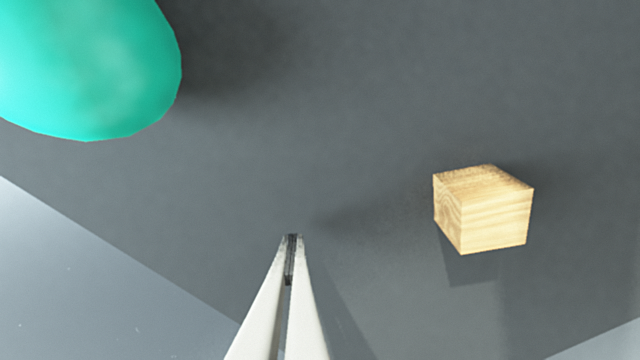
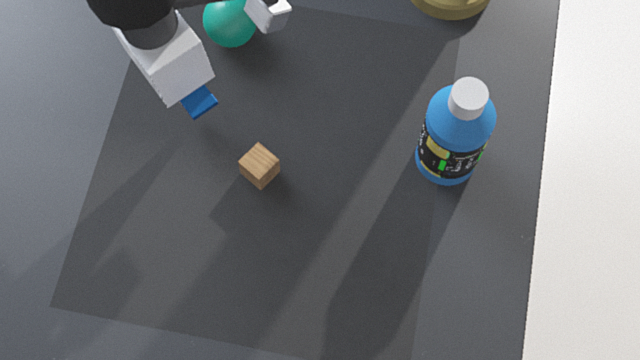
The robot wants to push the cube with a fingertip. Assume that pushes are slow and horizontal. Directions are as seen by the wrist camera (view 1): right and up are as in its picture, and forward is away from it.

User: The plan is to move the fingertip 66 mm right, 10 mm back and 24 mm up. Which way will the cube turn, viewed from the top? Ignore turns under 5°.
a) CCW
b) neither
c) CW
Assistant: c

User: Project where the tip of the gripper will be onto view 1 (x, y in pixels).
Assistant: [451, 187]

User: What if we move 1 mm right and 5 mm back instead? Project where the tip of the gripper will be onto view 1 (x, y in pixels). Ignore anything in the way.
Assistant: [293, 241]

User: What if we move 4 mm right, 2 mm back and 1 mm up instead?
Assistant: [302, 236]

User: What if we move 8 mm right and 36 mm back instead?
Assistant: [307, 265]

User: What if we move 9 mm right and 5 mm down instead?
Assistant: [313, 249]

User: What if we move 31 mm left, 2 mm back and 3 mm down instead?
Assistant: [224, 247]
